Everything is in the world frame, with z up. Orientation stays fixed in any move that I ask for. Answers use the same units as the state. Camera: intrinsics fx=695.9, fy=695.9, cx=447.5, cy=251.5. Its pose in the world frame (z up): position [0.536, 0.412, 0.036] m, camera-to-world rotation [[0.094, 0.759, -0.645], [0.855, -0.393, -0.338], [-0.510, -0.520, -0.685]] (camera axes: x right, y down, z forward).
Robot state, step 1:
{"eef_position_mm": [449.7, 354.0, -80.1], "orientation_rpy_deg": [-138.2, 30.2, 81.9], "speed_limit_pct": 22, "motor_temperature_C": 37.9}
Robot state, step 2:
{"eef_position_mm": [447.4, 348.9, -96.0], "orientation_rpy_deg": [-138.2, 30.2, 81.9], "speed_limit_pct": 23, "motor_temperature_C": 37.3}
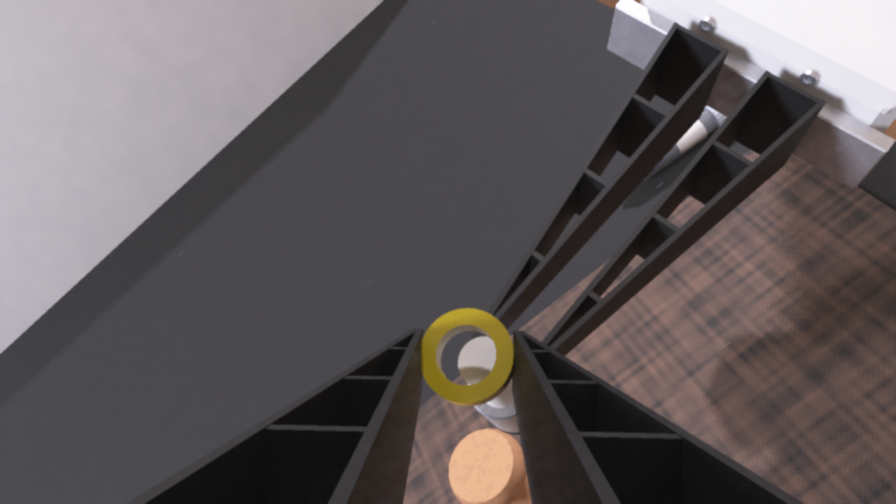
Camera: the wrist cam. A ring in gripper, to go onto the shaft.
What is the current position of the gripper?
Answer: [447.4, 348.9, -96.0]
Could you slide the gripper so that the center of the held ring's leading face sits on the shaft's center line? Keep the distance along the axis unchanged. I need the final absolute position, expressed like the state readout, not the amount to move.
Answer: [447.7, 351.5, -96.9]
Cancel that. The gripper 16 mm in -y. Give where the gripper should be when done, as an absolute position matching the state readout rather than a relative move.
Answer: [447.4, 332.9, -96.0]
